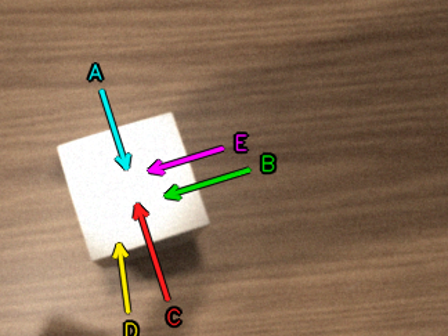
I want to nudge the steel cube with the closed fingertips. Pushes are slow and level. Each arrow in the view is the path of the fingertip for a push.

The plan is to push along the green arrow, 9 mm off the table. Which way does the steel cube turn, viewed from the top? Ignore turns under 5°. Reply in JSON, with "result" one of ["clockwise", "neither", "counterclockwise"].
{"result": "neither"}

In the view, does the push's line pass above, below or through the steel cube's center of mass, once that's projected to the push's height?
Through it

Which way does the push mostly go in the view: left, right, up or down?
left
